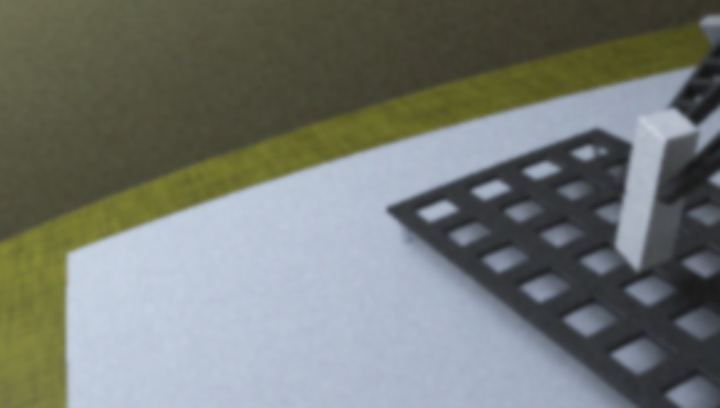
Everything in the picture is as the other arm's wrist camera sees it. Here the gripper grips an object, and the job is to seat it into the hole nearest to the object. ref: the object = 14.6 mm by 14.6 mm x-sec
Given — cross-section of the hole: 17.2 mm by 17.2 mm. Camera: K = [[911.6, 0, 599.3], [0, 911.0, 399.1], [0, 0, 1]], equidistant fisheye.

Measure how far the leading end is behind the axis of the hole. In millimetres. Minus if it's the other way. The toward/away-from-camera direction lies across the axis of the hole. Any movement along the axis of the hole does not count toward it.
2
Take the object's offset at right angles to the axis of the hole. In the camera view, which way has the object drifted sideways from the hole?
To the left
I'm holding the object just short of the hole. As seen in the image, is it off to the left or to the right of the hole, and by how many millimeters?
To the left, 3 mm
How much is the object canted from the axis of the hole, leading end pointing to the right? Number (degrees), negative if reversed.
-10
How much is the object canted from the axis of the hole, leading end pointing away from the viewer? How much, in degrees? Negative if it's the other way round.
12
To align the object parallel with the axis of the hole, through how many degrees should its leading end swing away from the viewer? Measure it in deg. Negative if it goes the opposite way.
-12
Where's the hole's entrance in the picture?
(651, 285)
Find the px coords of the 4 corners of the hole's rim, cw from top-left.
(618, 284), (653, 268), (683, 286), (648, 304)
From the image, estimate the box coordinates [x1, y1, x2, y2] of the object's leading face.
[617, 237, 667, 271]
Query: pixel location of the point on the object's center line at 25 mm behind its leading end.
(653, 203)
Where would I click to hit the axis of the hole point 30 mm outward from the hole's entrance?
(649, 216)
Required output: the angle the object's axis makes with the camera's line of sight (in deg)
47°
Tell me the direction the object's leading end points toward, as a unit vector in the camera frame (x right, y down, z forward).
[-0.11, 0.60, 0.79]
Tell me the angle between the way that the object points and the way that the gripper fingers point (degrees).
68°
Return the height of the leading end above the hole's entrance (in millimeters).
13 mm
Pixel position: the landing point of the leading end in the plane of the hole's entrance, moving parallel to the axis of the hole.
(643, 283)
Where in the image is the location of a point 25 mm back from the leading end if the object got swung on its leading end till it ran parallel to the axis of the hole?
(640, 194)
